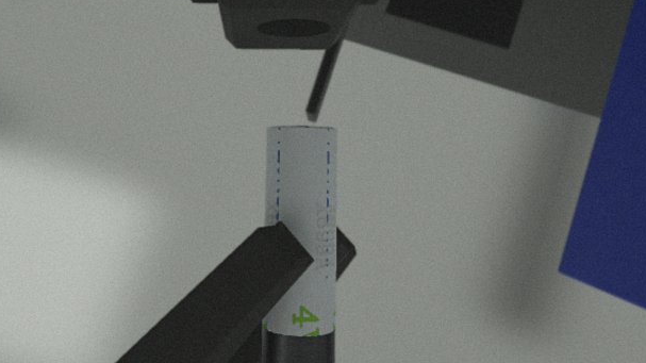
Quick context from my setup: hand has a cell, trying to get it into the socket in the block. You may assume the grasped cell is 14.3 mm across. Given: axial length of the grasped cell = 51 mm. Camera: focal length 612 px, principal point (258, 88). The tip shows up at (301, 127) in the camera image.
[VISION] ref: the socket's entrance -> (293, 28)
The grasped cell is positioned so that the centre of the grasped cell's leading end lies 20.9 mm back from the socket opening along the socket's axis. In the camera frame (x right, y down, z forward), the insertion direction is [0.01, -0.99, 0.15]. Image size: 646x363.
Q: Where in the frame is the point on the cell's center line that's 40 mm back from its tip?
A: (298, 331)
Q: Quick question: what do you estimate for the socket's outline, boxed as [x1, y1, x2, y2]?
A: [256, 18, 331, 37]
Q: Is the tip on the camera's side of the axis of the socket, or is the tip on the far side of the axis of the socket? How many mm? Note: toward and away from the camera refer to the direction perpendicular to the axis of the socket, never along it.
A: Camera's side, 0.9 mm
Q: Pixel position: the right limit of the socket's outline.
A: (331, 28)
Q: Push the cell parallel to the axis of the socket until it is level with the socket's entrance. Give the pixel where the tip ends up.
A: (301, 27)
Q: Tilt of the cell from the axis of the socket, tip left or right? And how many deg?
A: Right, 1.1°
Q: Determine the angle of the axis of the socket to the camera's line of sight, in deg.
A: 75.9°
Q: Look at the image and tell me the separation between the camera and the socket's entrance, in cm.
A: 12.9 cm
